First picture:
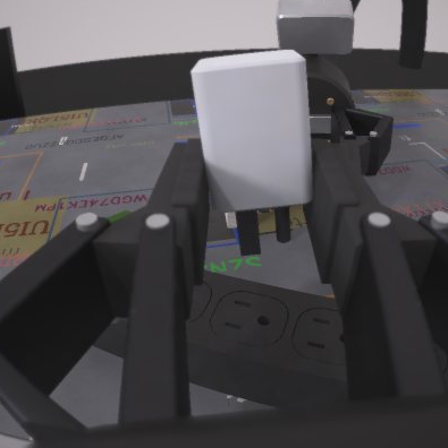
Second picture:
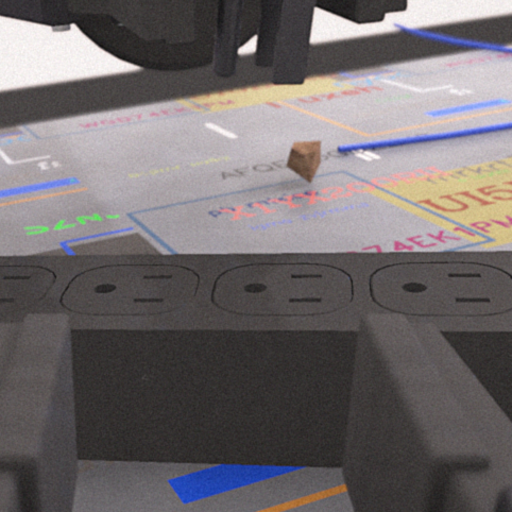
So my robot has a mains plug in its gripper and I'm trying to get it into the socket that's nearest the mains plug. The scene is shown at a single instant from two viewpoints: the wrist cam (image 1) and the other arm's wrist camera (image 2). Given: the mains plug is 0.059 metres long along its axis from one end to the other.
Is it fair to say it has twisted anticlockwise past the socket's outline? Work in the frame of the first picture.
Yes
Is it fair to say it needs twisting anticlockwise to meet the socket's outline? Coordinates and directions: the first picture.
No
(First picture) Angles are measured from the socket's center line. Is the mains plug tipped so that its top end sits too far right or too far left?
left
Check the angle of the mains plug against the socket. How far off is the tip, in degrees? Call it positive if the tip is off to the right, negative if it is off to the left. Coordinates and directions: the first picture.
+6.8°
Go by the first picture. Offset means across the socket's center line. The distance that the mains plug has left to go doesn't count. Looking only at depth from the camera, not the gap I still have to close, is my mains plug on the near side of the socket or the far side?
It's on the near side.
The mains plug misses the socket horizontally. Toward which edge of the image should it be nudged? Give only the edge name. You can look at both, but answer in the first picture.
left
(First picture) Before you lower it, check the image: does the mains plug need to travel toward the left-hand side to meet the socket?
Yes
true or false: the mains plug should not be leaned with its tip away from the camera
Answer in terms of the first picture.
false
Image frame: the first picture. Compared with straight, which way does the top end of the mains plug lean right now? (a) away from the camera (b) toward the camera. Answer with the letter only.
a
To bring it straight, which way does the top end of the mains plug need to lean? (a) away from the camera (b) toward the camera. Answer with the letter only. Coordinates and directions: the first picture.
b
